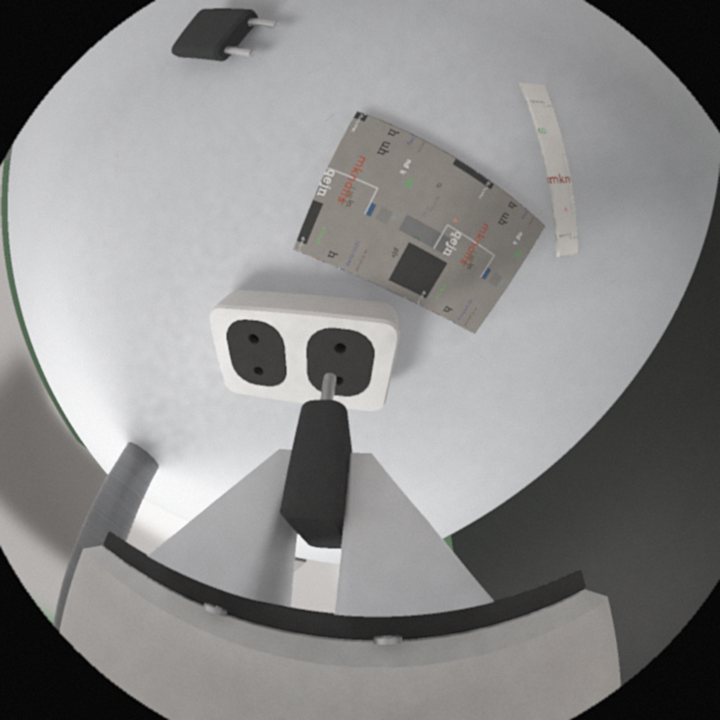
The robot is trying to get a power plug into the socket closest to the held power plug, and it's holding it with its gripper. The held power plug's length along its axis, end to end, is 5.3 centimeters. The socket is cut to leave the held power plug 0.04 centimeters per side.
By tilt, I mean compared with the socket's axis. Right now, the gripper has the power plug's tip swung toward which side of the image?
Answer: Left
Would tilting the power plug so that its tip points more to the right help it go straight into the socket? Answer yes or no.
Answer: yes
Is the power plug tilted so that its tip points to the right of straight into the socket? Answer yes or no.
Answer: no
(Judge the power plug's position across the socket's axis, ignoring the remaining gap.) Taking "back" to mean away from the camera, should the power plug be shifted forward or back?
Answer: back
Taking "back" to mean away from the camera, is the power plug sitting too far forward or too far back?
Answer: too far forward
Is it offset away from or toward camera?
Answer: Toward
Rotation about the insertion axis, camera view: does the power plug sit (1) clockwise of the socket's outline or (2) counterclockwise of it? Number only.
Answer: 2
